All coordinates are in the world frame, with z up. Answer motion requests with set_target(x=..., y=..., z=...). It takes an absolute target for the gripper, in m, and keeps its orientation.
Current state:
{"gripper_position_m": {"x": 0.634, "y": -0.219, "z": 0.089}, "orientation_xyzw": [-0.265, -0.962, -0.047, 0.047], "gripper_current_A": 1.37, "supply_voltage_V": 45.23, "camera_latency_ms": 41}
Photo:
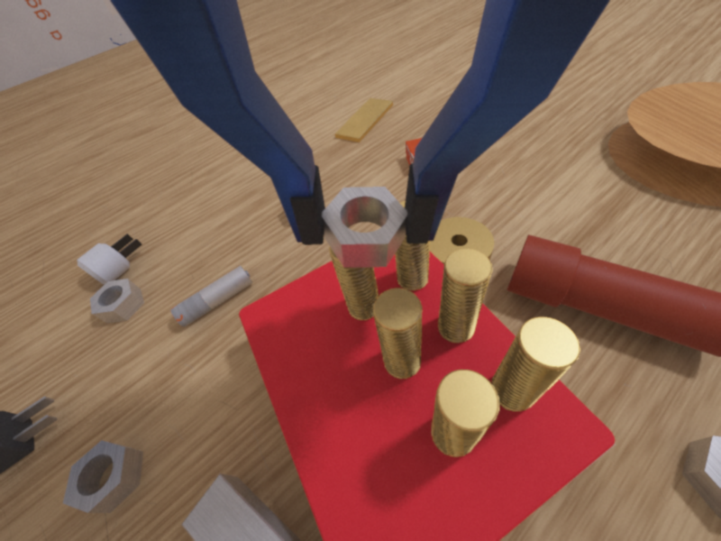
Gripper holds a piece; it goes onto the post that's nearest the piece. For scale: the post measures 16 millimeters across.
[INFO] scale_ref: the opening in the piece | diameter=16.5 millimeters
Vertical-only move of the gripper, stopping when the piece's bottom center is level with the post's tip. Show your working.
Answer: Now at {"x": 0.634, "y": -0.219, "z": 0.089}
Move by {"x": 0.000, "y": 0.000, "z": -0.003}
x: 0.634 + 0.000 = 0.634
y: -0.219 + 0.000 = -0.219
z: 0.089 - 0.003 = 0.086
=> set_target(x=0.634, y=-0.219, z=0.086)
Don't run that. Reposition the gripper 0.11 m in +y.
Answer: set_target(x=0.634, y=-0.109, z=0.089)
